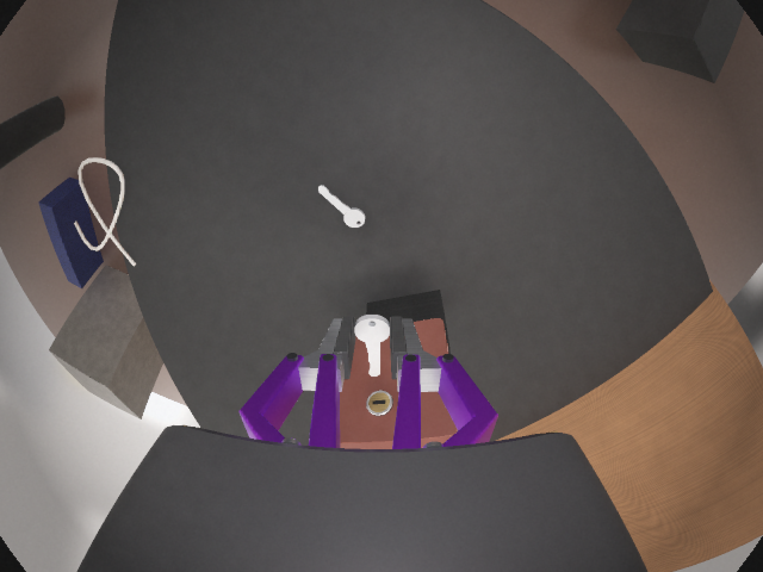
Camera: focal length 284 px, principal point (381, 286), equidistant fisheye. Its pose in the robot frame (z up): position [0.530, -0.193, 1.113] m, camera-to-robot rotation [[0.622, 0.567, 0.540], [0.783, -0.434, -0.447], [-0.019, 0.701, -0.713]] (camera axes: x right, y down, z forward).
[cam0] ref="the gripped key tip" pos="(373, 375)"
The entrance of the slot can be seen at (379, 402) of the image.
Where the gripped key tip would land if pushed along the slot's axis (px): (378, 382)
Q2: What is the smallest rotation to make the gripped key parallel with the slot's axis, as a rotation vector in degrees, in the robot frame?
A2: [3, 7, 16]
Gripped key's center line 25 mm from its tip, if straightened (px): (360, 355)
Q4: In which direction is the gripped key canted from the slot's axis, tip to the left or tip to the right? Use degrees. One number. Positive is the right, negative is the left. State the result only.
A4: -15.9
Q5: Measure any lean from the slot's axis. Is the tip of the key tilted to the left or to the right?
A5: The tip is tilted to the left.
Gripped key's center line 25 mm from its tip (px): (373, 350)
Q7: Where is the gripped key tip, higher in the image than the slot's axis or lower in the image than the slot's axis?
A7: Higher
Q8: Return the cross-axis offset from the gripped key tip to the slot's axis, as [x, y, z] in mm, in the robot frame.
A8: [0.2, 0.5, 14.4]
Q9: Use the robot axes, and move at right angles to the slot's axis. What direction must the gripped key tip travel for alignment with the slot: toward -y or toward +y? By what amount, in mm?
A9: 0.5 mm +y
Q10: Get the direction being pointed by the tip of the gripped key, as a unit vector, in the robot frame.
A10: [0.78, -0.62, 0.12]
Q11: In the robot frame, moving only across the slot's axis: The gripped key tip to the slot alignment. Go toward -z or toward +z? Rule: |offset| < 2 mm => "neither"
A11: +z
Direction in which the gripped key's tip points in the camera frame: [0.00, 0.79, 0.61]
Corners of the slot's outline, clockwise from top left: (372, 400), (385, 399), (385, 403), (372, 404)
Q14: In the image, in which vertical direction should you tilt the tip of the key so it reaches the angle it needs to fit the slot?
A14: Up
